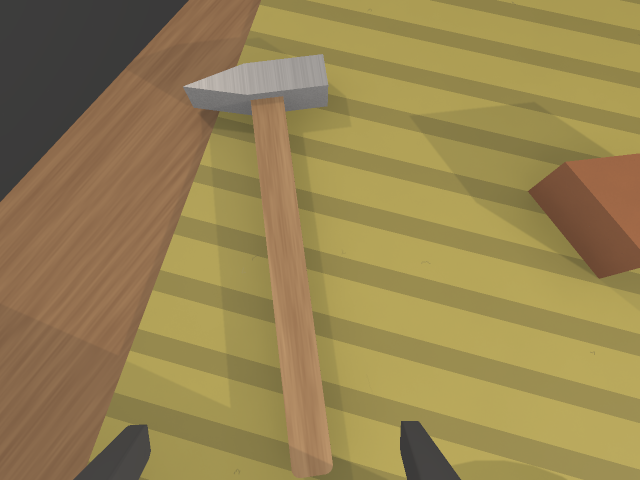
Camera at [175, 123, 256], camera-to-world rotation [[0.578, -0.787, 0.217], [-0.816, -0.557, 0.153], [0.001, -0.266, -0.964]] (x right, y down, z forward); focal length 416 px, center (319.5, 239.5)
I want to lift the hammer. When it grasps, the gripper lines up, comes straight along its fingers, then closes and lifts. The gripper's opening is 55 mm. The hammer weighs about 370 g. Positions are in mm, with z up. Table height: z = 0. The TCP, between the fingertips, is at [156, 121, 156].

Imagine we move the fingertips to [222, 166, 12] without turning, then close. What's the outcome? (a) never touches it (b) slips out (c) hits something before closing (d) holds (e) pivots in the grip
e
